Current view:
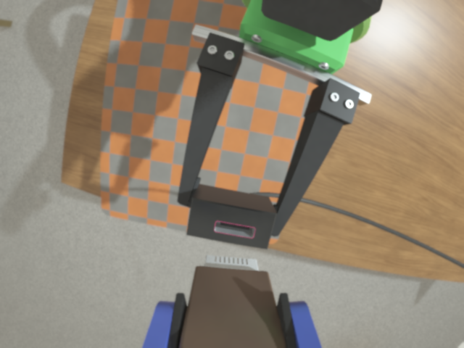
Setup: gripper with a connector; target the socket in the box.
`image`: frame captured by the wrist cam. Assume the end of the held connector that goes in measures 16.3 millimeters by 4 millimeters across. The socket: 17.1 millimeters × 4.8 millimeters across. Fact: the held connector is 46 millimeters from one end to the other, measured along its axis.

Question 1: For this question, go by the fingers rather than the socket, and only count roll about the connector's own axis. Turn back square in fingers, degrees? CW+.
-6°
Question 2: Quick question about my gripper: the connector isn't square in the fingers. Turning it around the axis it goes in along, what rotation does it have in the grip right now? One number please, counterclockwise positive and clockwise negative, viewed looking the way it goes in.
-6°
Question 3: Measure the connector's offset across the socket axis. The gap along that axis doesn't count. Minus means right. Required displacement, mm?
-2 mm
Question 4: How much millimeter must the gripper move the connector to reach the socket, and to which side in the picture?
2 mm to the right
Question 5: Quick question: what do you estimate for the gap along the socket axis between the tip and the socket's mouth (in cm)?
3.0 cm
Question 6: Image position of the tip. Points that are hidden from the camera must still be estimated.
[230, 262]
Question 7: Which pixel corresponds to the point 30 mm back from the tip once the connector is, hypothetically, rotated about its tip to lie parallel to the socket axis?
[230, 326]
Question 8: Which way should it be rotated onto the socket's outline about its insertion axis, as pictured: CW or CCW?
CW
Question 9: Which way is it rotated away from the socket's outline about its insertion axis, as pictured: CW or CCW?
CCW
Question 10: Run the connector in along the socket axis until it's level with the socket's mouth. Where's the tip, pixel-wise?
[231, 227]
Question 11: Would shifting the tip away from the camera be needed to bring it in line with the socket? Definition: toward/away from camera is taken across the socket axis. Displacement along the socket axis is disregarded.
yes
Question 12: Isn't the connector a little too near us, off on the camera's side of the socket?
Yes
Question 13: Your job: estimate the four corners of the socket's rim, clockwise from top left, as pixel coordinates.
[216, 221], [255, 228], [252, 238], [214, 231]
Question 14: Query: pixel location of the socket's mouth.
[234, 229]
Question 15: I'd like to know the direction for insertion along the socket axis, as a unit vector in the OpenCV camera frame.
[0.00, -0.19, 0.98]
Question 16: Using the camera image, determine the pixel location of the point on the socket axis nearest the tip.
[235, 265]
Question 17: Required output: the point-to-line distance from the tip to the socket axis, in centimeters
0.2 cm
